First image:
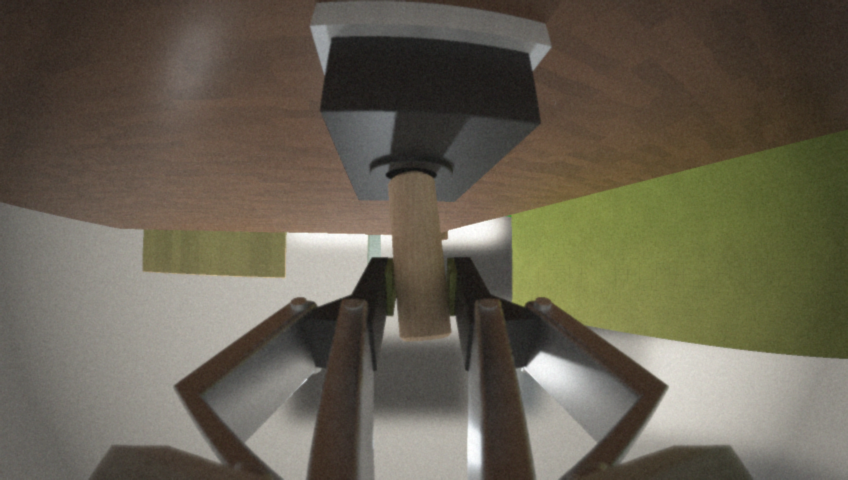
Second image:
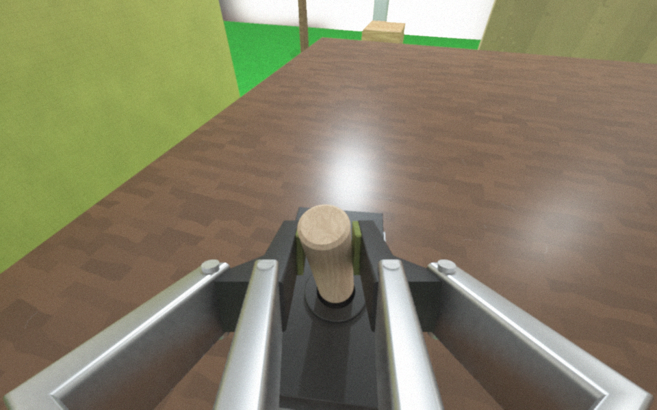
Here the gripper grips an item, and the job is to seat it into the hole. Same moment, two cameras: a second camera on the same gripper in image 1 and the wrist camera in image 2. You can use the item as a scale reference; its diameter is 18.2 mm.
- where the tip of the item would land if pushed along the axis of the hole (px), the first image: (411,176)
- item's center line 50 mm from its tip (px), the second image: (326,238)
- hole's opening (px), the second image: (335,290)
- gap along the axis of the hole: 2 mm
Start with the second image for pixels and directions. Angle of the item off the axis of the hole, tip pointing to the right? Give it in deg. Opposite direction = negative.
5
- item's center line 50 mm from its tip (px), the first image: (423,311)
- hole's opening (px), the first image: (411,175)
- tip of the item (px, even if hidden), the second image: (336,285)
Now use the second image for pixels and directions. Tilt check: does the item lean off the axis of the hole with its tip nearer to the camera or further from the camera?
further
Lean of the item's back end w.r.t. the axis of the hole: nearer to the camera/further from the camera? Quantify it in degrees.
nearer, 11°
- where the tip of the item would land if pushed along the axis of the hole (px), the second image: (335,287)
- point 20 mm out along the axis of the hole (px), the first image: (410,226)
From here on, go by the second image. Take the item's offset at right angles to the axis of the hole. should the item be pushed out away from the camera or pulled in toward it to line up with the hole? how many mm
pulled in toward the camera, 2 mm
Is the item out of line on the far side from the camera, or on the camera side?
On the far side from the camera, 2 mm.
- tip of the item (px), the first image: (411,180)
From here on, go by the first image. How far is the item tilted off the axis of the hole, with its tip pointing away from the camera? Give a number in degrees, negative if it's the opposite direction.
11
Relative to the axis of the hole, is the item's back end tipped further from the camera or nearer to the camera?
nearer
